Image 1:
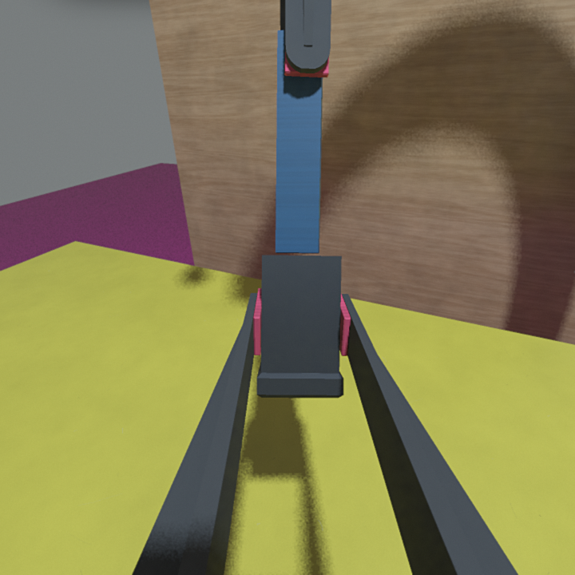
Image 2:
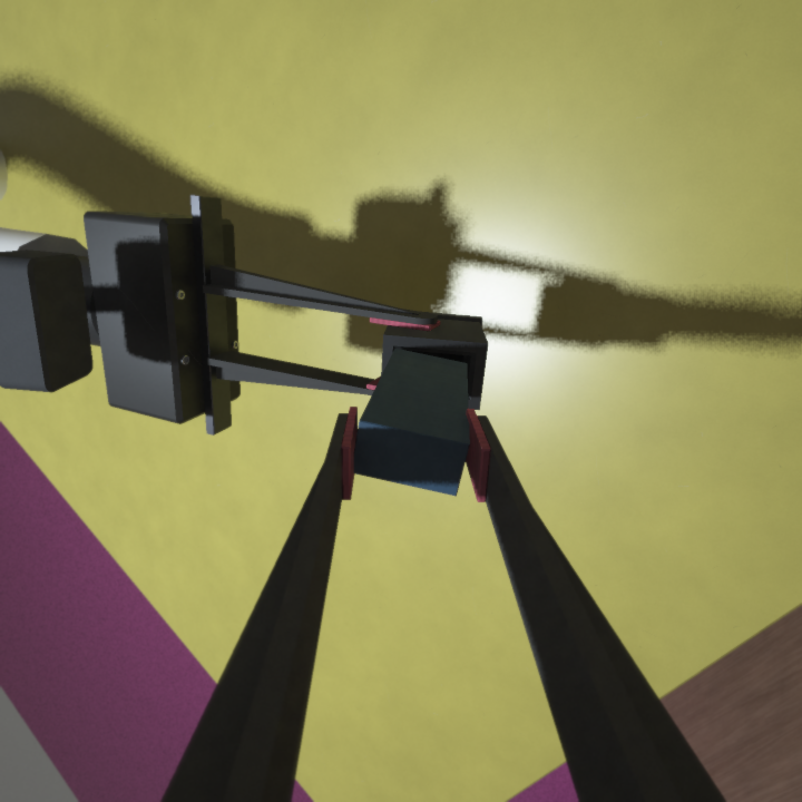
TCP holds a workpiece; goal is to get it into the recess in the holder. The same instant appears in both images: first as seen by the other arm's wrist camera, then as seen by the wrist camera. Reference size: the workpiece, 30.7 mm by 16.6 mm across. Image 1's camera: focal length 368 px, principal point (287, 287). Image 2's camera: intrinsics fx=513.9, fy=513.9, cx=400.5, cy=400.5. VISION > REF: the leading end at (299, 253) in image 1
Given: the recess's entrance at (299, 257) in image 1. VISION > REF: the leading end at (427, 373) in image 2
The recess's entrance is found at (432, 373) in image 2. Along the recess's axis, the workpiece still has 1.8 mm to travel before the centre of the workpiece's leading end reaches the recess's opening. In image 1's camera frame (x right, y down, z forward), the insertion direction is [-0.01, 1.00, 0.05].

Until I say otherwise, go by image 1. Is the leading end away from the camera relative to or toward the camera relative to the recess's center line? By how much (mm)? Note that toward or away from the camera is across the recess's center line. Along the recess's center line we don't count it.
2.3 mm toward

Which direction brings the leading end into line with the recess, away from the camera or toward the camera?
Away

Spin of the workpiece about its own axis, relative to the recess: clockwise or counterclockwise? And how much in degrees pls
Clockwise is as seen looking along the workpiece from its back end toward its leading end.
7 degrees clockwise

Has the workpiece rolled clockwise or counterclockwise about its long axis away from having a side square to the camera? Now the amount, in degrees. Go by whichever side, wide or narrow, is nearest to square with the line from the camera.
4 degrees clockwise

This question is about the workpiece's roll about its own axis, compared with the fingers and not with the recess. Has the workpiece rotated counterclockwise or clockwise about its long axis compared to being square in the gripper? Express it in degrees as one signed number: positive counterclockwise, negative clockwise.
-9

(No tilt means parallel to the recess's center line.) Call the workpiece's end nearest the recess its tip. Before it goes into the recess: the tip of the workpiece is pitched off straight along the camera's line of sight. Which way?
Away from the lens

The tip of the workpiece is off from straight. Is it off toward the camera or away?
away

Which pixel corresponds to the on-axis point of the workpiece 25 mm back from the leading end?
(300, 193)

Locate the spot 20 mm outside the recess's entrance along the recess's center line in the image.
(299, 211)

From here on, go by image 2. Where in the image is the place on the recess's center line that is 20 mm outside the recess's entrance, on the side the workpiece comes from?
(432, 388)

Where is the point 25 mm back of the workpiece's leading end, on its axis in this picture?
(422, 392)

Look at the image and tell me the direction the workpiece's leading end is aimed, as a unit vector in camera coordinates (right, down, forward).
[0.11, -0.34, 0.93]

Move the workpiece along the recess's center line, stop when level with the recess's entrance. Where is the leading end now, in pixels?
(427, 372)

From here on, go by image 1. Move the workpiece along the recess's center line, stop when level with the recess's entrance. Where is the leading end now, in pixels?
(299, 257)
